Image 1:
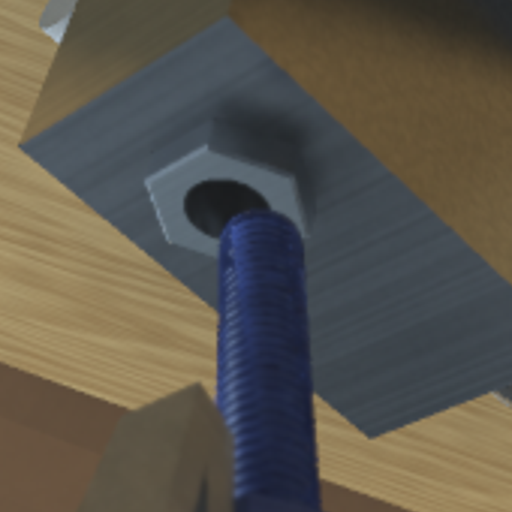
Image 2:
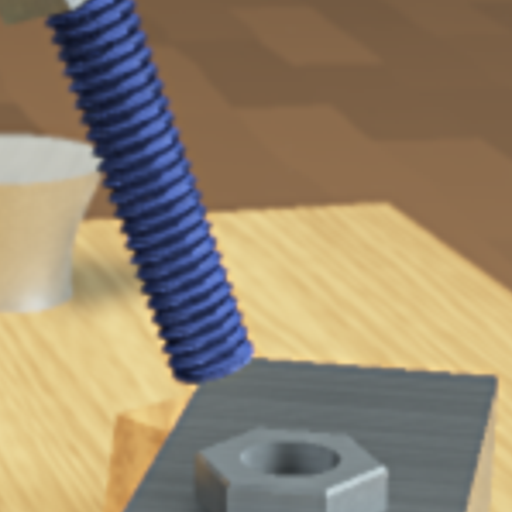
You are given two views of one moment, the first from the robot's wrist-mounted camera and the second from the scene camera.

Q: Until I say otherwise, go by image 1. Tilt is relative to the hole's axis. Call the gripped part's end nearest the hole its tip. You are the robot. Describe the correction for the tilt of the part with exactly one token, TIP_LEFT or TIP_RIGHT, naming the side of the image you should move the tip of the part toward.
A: TIP_RIGHT

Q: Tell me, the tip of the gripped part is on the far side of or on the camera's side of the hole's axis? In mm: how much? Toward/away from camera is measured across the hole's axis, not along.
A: Camera's side, 6.0 mm

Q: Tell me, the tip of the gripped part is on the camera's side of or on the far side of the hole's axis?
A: Camera's side

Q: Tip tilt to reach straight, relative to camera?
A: 18° toward the camera.

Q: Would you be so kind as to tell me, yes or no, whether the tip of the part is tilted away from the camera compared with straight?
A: Yes
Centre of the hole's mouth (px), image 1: (227, 211)
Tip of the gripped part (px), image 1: (261, 243)
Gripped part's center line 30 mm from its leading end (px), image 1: (265, 448)
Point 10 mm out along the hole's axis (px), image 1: (208, 286)
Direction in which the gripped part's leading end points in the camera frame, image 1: [-0.01, -0.43, 0.90]
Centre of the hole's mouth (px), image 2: (290, 458)
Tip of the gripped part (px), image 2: (213, 365)
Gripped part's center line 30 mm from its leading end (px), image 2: (102, 46)
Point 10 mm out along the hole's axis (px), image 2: (294, 352)
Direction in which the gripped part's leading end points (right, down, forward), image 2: [0.31, 0.86, 0.40]
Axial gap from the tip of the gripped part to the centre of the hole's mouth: 8.4 mm
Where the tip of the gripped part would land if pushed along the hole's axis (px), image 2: (212, 454)
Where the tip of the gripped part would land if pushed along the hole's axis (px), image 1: (275, 179)

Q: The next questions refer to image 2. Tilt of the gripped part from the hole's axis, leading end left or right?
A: Right

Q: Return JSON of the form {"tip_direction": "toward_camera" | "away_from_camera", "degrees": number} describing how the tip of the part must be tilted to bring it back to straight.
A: {"tip_direction": "toward_camera", "degrees": 3}

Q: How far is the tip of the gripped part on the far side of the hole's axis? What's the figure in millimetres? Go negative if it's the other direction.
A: 0.6

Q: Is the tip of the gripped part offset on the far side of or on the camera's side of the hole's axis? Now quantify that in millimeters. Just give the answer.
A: Far side, 0.6 mm
